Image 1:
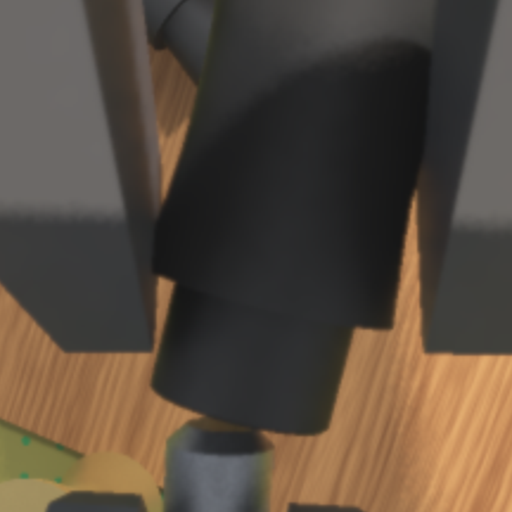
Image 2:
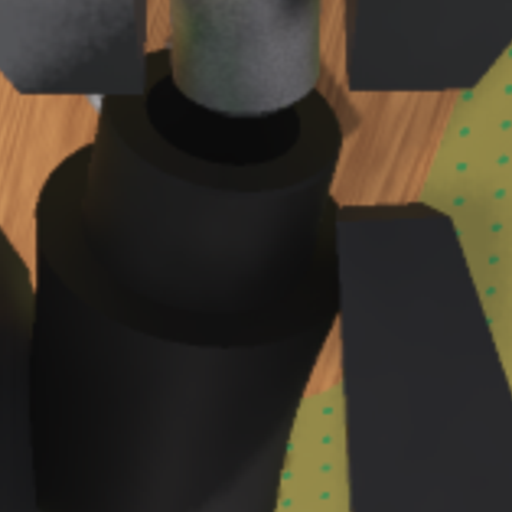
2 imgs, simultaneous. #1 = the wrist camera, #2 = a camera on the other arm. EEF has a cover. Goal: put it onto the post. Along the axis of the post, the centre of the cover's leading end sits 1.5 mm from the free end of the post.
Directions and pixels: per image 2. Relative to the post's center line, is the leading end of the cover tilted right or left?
right

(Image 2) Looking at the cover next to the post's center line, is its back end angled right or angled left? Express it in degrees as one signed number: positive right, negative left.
-11

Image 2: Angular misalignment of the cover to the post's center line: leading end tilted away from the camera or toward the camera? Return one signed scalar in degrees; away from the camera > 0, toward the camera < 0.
-1

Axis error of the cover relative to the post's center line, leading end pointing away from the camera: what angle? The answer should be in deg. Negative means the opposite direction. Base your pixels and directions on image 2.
-1

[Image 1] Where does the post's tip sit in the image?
(221, 424)

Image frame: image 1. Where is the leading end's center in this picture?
(238, 408)

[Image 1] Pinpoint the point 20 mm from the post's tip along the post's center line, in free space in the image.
(233, 178)

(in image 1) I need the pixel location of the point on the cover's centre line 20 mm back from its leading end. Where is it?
(299, 167)

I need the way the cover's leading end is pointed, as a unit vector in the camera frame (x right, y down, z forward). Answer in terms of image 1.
[-0.24, 0.96, 0.15]

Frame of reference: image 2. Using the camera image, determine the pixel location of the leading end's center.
(223, 114)

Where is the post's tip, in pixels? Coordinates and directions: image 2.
(246, 89)

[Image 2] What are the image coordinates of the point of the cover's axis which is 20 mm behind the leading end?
(171, 347)

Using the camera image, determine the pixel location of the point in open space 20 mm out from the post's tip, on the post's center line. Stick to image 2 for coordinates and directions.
(248, 331)

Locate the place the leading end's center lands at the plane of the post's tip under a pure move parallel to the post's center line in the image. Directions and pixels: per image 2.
(222, 94)

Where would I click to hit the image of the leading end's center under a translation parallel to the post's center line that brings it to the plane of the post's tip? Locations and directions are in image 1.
(237, 426)
